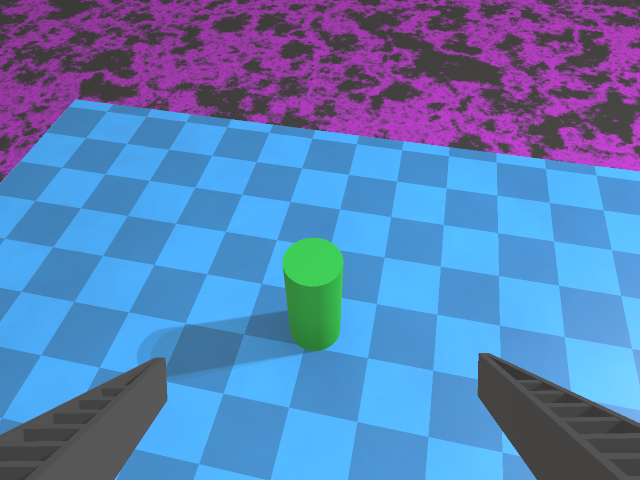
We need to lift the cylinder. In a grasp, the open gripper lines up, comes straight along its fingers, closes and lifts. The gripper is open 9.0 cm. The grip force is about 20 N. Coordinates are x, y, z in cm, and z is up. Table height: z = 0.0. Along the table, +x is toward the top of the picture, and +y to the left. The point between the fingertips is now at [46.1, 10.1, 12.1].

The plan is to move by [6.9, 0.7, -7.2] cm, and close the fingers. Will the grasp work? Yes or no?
No

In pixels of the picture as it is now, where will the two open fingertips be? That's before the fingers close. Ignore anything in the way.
[217, 307] and [400, 304]
